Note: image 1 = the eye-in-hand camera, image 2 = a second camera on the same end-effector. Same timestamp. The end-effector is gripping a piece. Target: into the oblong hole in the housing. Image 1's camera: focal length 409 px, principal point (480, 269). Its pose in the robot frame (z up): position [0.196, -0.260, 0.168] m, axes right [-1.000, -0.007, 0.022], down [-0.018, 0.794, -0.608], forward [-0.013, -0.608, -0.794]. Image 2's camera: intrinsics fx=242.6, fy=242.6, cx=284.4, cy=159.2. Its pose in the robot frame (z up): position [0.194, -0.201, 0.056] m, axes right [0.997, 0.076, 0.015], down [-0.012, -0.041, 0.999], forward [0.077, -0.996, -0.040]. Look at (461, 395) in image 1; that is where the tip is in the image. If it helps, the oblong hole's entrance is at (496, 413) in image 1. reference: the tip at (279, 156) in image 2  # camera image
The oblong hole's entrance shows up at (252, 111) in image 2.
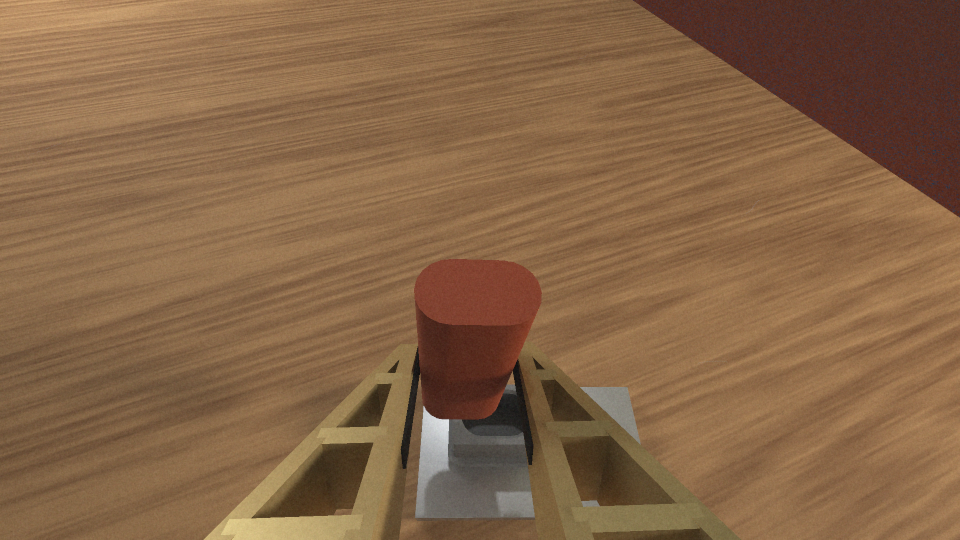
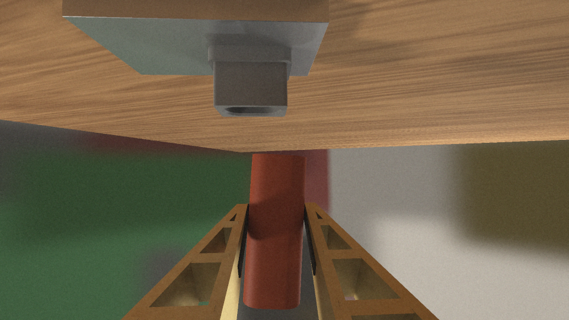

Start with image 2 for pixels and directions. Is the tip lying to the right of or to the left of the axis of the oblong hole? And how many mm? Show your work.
Tip at (279, 156), oblong hole at (252, 111)
Gap along the axis ≈ 19.3 mm
Pushed straight in, it lands at (279, 111)
Its miss has a component of 26.6 px right
Scale that way ≈ 2.35 px/mm
Offset = 26.6 / 2.35 = 11.3 mm
Answer: right, 11.3 mm
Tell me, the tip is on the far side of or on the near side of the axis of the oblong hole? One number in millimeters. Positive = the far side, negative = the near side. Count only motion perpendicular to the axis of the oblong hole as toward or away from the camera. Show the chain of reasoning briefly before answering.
Image 2: tip at (279, 156), oblong hole at (252, 111)
Image 1: tip at (461, 395), oblong hole at (496, 413)
Let g be the gap along the axis, d the offset away from image 2's camera, and s the offset to the right in image 2
s ≈ 11.3 mm
In image 2 it looks 18.3 mm out along the axis: 0.97 g + 0.23 d - 0.01 s = 18.3
In image 1 it looks 3.0 mm out along the axis: 0.32 g + 0.93 d - 0.16 s = 3.0
Solving: g = 19.3 mm, d = -1.5 mm
Answer: -1.5
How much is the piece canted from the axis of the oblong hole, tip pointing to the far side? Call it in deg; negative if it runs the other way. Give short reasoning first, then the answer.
Tip at (279, 156)
50 mm back along its center line: (272, 278)
If it were straight, that would be at (281, 276)
The difference has a component of 2.2 px to the near side
At about 1.09 px/mm, that's 2.2 / 1.09 = 2.0 mm
Its tail end leans asin(2.0 / 50) = 2° that way, so its tip points to the far side
Answer: 2
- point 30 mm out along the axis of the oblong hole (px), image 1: (501, 377)
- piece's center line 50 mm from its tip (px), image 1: (475, 313)
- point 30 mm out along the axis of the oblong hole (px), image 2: (253, 182)
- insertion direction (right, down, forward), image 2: [-0.01, -1.00, 0.04]
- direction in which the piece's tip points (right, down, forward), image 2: [0.05, -0.99, 0.09]
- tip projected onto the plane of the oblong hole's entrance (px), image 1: (462, 416)
